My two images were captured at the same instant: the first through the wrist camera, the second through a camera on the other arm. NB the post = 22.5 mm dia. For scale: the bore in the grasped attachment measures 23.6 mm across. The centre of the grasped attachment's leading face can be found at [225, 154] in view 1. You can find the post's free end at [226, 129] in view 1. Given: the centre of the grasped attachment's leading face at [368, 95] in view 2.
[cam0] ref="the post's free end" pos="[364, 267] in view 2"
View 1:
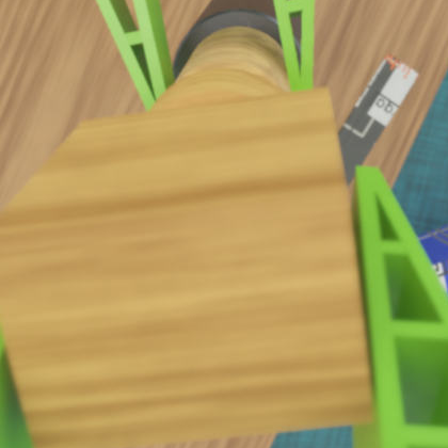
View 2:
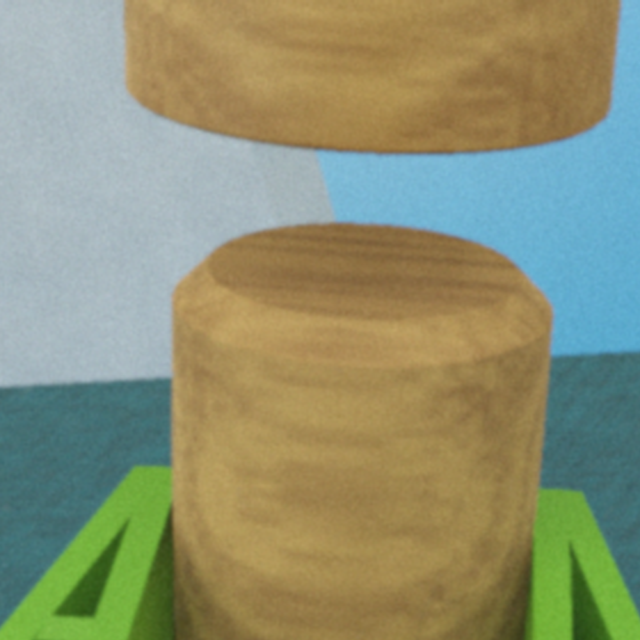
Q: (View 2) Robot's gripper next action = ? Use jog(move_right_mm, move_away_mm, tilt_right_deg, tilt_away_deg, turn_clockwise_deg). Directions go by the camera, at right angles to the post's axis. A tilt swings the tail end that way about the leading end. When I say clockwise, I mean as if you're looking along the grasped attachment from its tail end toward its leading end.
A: jog(0.2, -1.7, 0, 0, 0)
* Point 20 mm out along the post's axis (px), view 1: [216, 163]
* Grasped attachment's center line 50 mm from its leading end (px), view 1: [193, 286]
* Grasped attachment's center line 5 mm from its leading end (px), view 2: [372, 4]
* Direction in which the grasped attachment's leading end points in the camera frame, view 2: [-0.05, 0.89, 0.46]
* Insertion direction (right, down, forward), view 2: [-0.05, 0.88, 0.46]
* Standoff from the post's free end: 10 mm
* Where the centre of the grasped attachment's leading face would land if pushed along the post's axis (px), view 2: [362, 258]
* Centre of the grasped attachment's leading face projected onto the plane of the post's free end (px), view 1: [229, 139]
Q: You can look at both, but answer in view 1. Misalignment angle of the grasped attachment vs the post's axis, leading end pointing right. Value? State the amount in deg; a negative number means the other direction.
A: 0
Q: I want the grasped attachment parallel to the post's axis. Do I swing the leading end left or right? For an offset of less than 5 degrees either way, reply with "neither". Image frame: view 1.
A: neither
